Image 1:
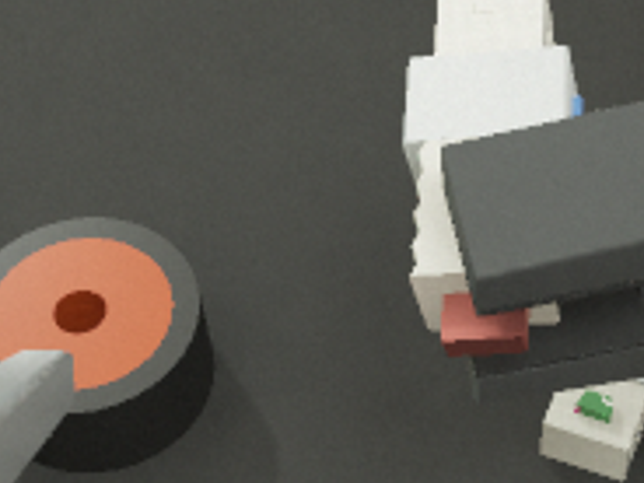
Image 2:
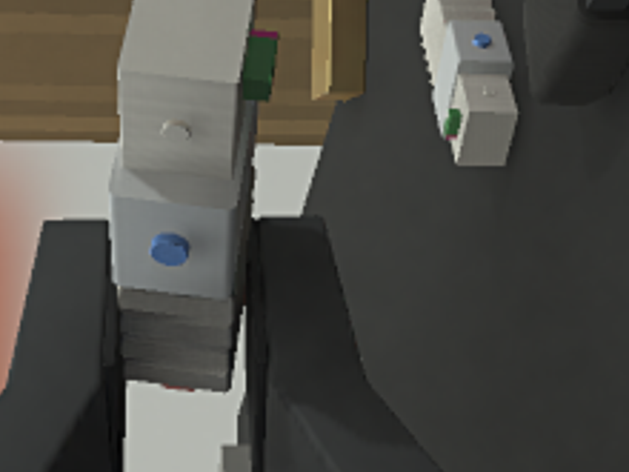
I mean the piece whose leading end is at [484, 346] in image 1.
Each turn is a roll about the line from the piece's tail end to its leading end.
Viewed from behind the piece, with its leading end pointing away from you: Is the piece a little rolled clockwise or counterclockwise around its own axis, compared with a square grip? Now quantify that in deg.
clockwise, 9 deg

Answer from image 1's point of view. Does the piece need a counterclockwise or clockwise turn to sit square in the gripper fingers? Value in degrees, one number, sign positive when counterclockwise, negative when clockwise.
-9

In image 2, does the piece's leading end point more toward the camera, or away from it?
away

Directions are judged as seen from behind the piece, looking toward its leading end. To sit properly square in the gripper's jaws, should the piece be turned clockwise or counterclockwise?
counterclockwise
